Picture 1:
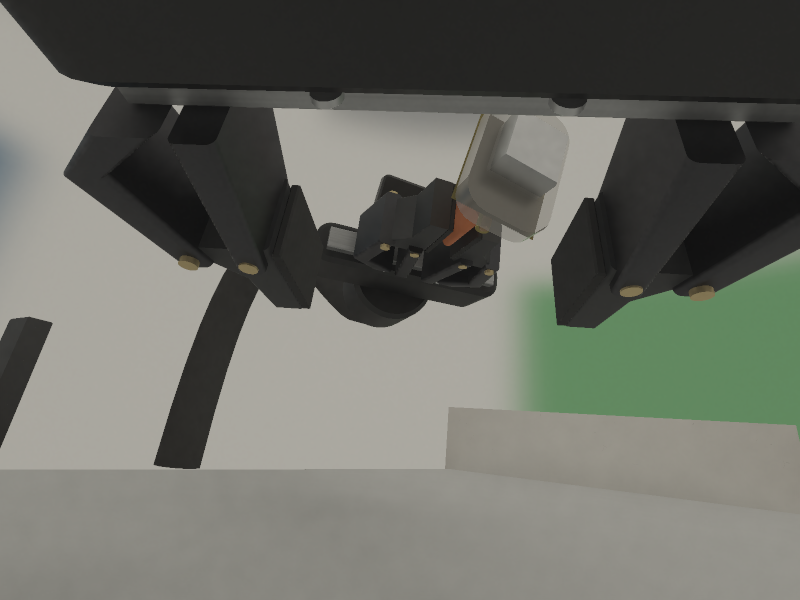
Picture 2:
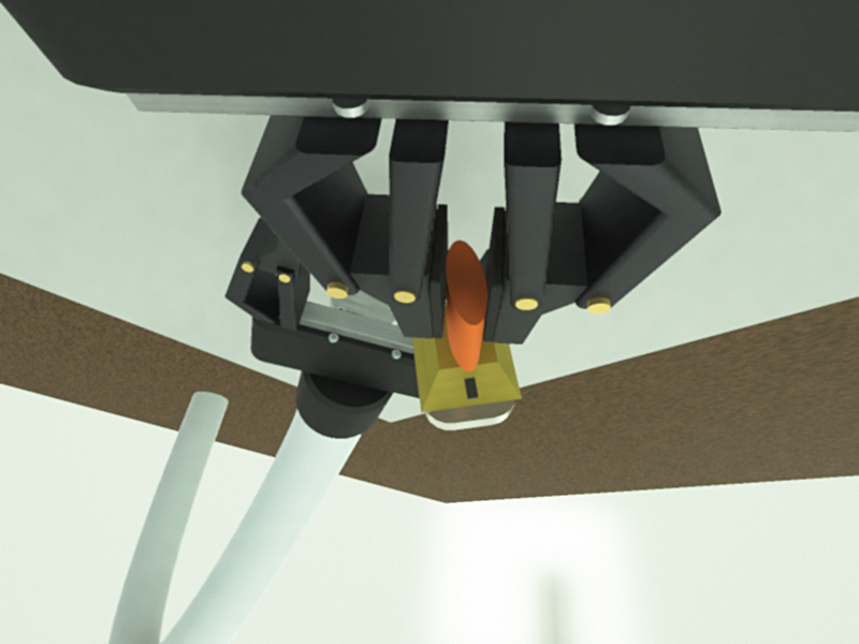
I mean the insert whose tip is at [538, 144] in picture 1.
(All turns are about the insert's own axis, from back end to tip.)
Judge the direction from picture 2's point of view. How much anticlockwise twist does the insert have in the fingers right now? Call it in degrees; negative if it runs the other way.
+12.5
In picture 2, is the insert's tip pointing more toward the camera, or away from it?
Away
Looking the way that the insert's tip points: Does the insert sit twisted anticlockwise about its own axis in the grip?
Yes
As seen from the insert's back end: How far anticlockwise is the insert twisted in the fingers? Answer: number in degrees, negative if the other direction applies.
+12.5
